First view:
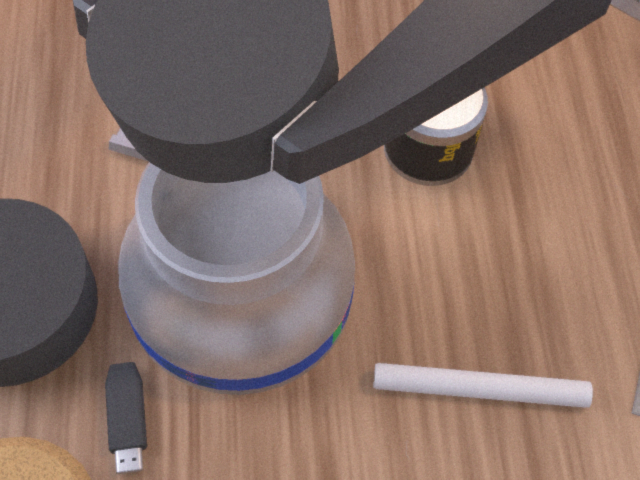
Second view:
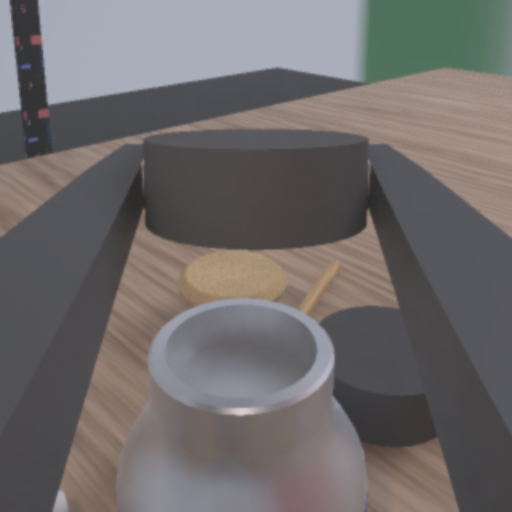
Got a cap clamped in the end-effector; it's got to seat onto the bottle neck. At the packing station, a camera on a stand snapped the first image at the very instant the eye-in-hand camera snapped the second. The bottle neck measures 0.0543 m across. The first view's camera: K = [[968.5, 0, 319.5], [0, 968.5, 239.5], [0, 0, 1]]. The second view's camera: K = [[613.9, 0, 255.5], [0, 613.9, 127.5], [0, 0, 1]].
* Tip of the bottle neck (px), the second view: (241, 345)
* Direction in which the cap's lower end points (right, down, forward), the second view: [0.00, 1.00, 0.08]
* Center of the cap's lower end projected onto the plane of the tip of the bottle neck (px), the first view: (234, 171)
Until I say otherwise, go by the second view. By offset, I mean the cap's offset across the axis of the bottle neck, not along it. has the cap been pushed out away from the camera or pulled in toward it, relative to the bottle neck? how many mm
pulled in toward the camera, 7 mm
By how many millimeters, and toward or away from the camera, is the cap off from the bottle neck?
7 mm toward the camera.
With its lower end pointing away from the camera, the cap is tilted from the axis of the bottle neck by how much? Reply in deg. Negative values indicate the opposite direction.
-11
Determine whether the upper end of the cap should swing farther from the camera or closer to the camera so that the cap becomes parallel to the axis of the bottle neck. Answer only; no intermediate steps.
Closer
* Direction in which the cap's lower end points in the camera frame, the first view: [0.10, 0.34, 0.93]
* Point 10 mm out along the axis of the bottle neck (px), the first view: (227, 177)
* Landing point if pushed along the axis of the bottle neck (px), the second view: (256, 361)
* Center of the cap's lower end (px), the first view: (225, 78)
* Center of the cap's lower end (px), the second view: (256, 220)
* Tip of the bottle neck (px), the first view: (229, 196)
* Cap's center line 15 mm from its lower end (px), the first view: (213, 47)
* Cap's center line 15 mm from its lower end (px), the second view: (255, 163)
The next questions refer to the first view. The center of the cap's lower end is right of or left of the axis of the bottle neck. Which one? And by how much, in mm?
2 mm right
